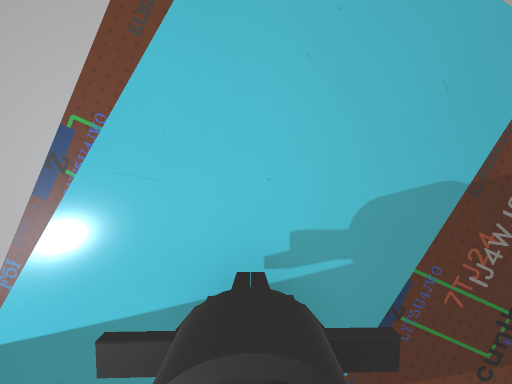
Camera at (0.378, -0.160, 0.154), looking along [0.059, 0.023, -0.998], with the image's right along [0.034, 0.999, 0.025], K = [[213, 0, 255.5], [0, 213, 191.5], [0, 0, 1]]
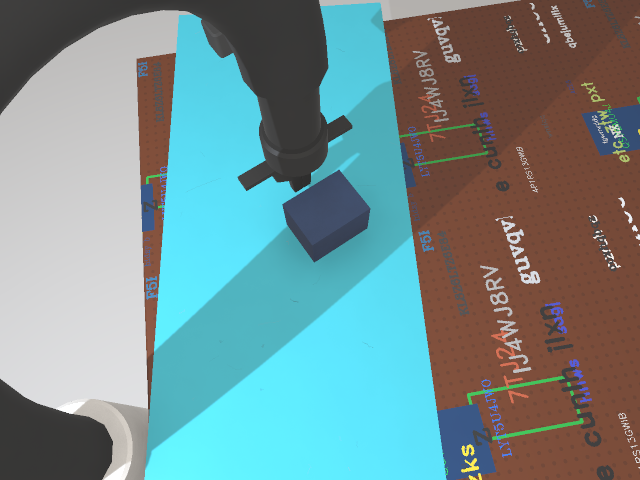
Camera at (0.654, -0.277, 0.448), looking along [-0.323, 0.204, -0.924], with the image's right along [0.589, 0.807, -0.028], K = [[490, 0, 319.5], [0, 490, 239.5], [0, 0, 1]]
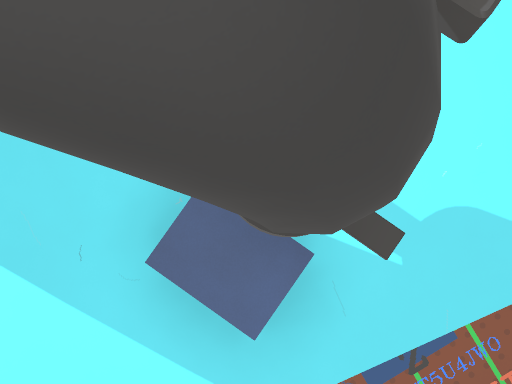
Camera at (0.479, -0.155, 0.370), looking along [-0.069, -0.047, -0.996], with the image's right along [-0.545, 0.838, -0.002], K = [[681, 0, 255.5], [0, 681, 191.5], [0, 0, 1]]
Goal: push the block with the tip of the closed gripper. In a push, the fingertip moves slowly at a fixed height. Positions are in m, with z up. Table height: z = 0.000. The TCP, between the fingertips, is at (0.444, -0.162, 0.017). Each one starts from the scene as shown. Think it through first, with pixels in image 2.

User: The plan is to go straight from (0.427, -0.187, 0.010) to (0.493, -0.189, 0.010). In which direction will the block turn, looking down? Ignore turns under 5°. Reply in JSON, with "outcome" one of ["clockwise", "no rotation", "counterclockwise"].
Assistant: Center of mass: (326, 216)
Path: (271, 188) to (307, 238)
Looking along the push, its line passes 0.025 m right of the center of mass.
Pushing on the right turns it counterclockwise.
Answer: {"outcome": "counterclockwise"}

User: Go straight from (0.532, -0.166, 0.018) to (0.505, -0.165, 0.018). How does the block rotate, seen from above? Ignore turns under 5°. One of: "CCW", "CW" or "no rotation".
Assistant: Center of mass: (326, 216)
Path: (351, 252) to (334, 230)
Looking along the push, its line passes 0.001 m left of the center of mass.
That leaves almost no lever to turn it.
Answer: no rotation
